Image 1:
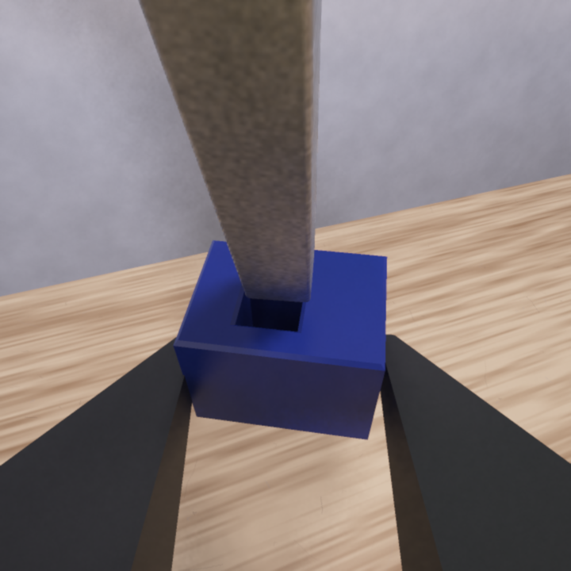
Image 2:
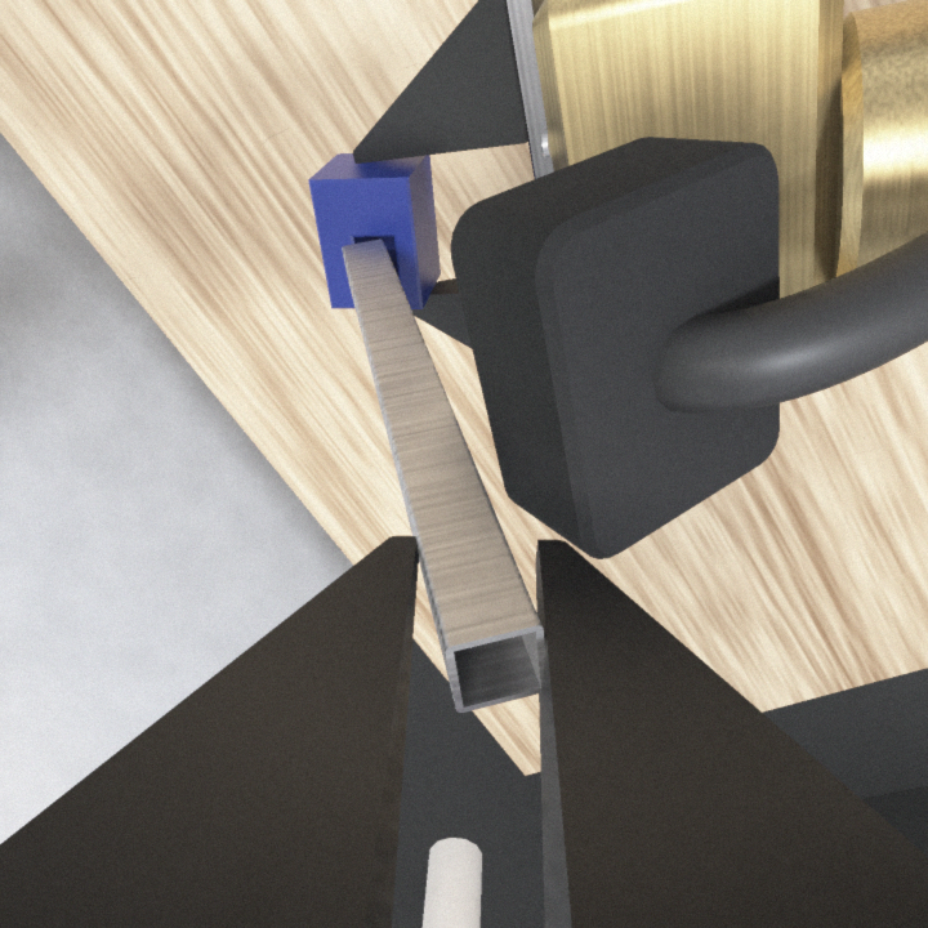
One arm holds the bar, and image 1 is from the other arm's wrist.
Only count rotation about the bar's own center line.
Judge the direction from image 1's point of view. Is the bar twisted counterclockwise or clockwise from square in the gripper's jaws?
Counterclockwise

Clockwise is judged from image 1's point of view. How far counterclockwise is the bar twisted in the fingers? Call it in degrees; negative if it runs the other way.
7.5
